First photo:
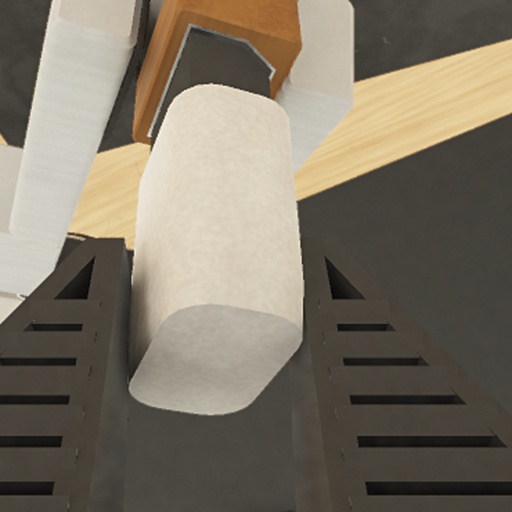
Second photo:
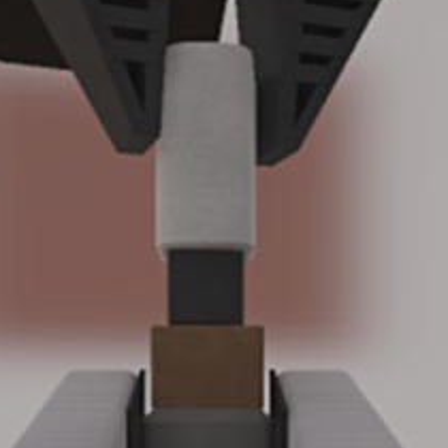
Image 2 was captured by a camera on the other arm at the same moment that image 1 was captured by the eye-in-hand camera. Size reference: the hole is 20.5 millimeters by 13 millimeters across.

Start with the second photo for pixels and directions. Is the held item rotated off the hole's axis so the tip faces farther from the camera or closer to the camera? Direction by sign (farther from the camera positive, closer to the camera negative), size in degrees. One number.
0

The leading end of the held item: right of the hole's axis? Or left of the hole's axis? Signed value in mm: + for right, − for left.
-0.2
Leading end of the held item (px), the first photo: (210, 98)
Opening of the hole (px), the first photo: (212, 96)
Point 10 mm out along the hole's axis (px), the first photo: (212, 144)
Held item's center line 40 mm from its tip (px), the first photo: (210, 331)
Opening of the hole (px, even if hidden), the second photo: (207, 330)
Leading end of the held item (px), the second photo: (206, 327)
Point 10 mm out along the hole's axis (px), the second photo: (207, 272)
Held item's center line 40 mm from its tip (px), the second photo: (206, 96)
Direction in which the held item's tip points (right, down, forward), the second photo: [0.00, 1.00, -0.01]
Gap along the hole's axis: 0.4 mm
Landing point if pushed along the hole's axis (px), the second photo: (206, 330)
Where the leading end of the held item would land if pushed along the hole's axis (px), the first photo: (210, 96)
